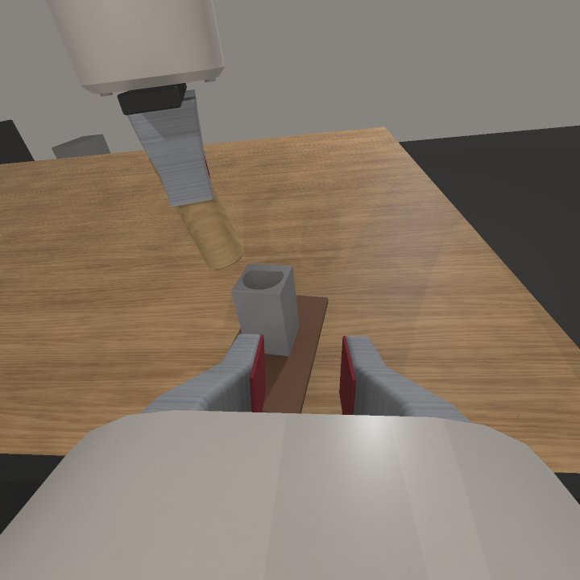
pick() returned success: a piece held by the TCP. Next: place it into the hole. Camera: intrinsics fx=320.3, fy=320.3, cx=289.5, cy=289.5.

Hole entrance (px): (262, 277)
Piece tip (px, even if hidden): (226, 259)
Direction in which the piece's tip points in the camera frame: [0.33, 0.80, 0.51]
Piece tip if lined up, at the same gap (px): (261, 268)
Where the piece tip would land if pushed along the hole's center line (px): (228, 267)
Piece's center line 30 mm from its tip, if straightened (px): (215, 217)
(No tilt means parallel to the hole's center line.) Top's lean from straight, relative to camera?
7° away from the camera.
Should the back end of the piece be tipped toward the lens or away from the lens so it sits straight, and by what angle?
Toward the lens, 7°
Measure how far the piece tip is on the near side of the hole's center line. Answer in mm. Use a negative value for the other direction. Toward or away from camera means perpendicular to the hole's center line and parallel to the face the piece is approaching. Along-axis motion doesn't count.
-19.9
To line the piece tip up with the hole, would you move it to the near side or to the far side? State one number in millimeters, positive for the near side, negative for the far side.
19.9
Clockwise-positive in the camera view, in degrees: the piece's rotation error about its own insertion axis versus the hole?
-28°
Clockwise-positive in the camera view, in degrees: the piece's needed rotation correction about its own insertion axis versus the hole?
28°
